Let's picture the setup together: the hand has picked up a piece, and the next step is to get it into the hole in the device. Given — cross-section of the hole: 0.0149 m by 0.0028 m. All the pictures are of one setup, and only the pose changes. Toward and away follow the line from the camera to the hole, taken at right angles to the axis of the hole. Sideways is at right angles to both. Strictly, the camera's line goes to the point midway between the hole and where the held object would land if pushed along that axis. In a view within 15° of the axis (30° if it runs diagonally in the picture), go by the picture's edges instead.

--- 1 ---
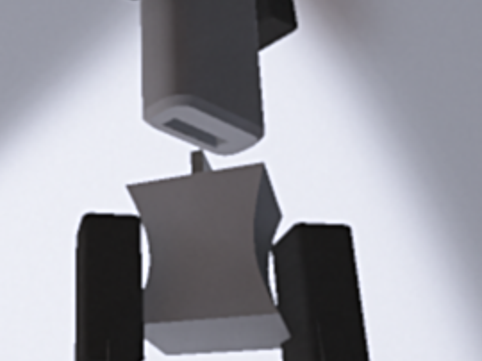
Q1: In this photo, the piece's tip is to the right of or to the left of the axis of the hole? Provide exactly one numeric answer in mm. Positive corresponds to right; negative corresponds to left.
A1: 1
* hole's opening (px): [196, 133]

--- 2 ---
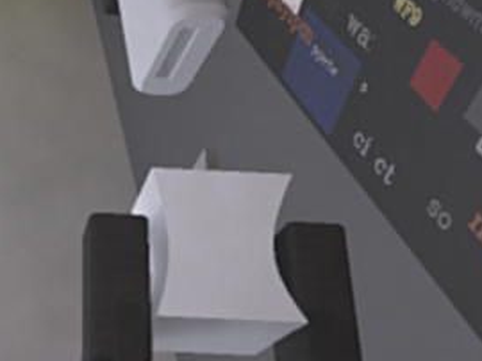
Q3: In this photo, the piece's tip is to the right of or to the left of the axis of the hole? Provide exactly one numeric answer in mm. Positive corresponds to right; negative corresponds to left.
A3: 0
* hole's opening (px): [175, 55]

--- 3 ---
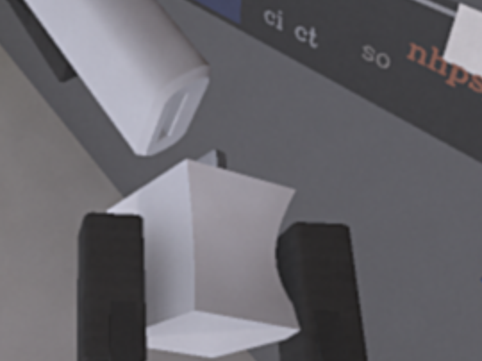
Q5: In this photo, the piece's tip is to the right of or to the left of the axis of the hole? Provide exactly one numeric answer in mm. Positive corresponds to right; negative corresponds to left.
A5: -2
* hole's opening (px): [171, 119]

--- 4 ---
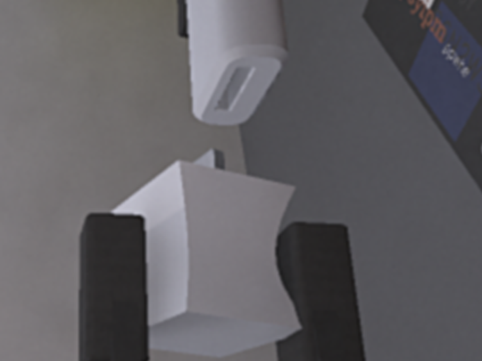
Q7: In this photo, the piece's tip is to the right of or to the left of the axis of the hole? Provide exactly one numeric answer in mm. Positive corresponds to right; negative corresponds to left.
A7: -8
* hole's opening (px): [233, 90]

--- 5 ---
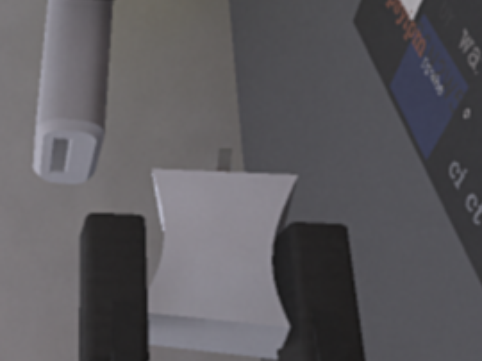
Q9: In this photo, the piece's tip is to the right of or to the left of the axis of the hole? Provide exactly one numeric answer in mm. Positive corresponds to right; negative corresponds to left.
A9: 31
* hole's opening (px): [60, 156]

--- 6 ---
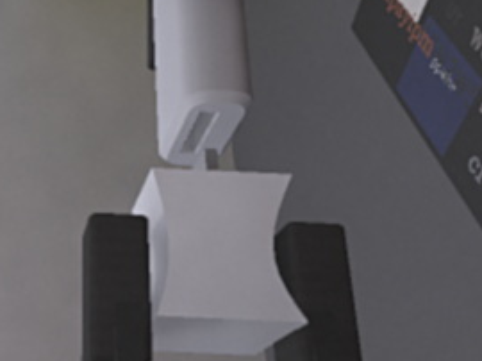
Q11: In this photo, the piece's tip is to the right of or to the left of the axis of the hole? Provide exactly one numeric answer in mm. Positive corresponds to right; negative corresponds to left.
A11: 0
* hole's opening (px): [198, 134]

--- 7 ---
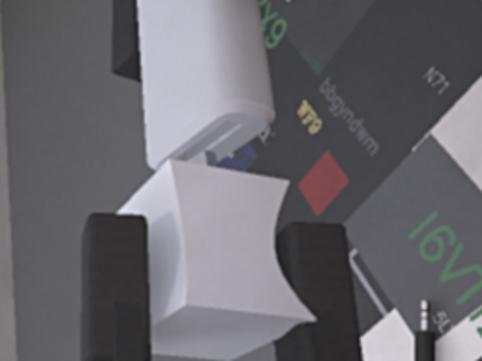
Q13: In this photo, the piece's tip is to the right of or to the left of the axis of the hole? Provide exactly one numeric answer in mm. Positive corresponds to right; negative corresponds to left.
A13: -3
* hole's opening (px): [205, 143]

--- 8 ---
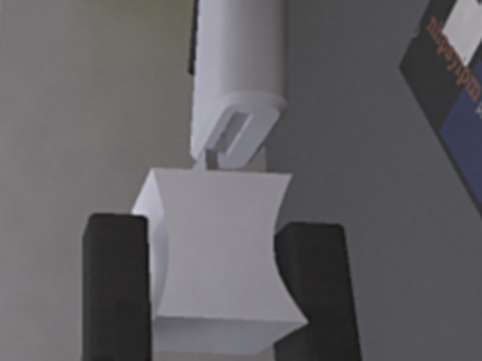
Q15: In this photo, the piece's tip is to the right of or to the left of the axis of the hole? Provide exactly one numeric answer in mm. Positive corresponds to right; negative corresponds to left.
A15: -5
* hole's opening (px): [230, 134]
